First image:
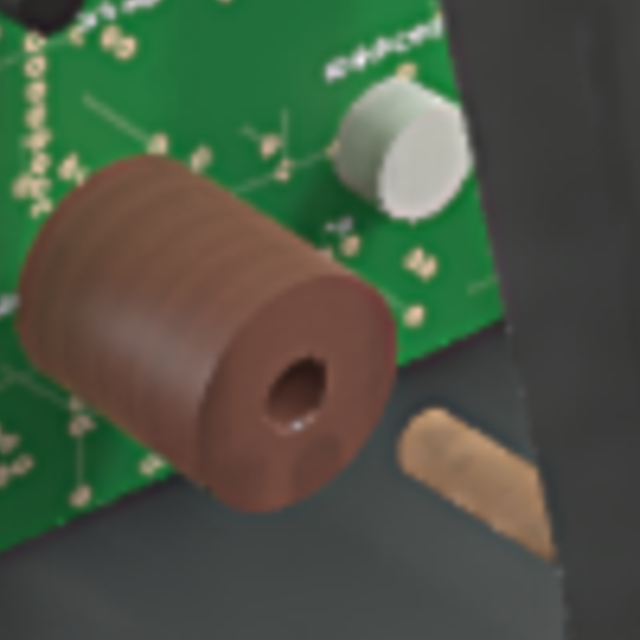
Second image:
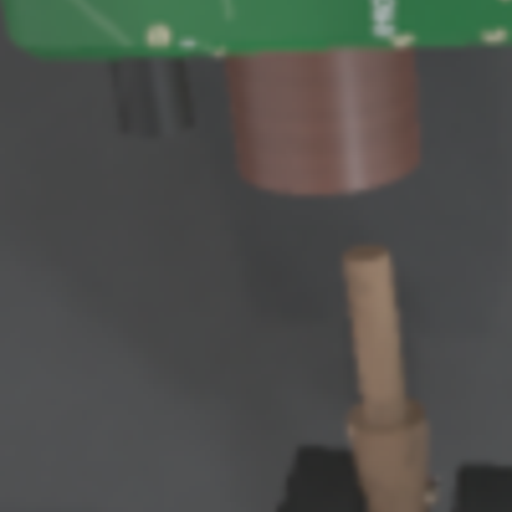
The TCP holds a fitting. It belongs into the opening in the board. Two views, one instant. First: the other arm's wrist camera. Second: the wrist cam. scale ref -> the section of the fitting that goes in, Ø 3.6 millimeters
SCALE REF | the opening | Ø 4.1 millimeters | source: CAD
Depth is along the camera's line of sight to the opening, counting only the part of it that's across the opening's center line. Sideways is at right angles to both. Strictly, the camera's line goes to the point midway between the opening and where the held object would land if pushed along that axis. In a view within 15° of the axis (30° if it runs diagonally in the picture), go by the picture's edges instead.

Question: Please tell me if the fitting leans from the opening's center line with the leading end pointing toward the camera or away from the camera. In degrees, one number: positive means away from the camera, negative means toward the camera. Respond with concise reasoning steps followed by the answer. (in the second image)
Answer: Leading end at (366, 253)
20 mm back along its center line: (393, 468)
If it were straight, that would be at (383, 469)
The difference has a component of 0.4 px toward the camera
At about 5.83 px/mm, that's 0.4 / 5.83 = 0.1 mm
Its back end leans asin(0.1 / 20) = 0° that way
Answer: 0
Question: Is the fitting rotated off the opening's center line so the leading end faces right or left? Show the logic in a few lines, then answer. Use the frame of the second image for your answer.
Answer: Leading end at (366, 253)
20 mm back along its center line: (393, 468)
If it were straight, that would be at (383, 469)
The difference has a component of 9.8 px right
At about 11.32 px/mm, that's 9.8 / 11.32 = 0.9 mm
Its back end leans asin(0.9 / 20) = 3° that way, so its leading end points left
Answer: Left
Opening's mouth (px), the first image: (298, 394)
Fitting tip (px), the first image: (422, 440)
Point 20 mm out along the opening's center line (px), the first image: (553, 569)
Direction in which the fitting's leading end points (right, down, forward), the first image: [-0.67, -0.42, 0.61]
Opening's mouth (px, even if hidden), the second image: (329, 161)
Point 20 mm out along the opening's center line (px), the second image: (351, 394)
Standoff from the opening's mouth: 7.5 mm
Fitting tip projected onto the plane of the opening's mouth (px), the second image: (358, 160)
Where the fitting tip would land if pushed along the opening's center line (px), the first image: (330, 378)
